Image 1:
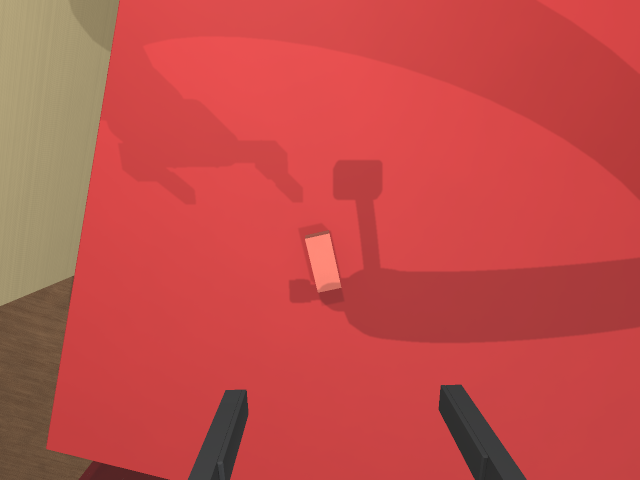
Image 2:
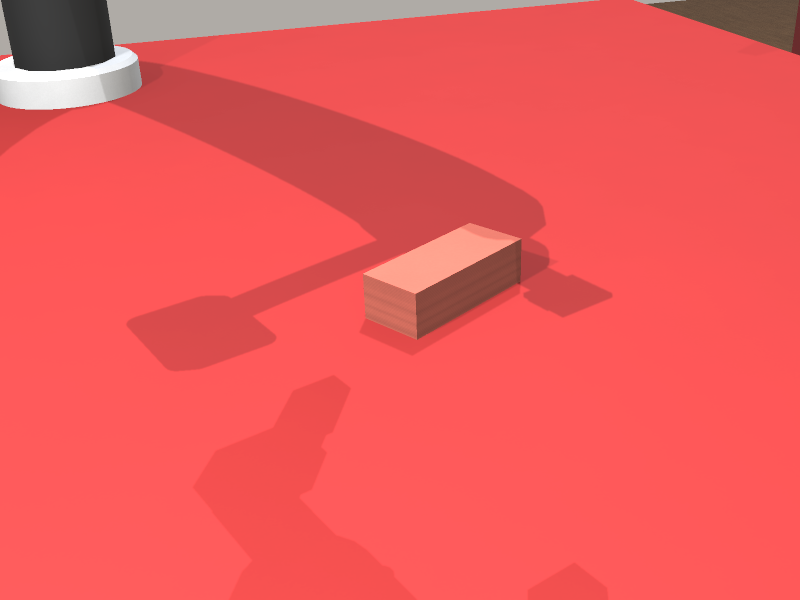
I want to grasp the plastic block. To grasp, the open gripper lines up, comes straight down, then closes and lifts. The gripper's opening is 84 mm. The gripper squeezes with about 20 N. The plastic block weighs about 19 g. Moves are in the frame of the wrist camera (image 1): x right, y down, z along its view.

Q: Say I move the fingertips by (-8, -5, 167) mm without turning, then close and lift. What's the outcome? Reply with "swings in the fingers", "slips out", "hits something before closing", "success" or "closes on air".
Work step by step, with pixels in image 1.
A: Open fingertips: (281, 303) and (363, 302)
Their height above the table: 7 mm
Way in: clear.
Between the pads: nothing. They close 9 mm to the side of it.
Answer: closes on air
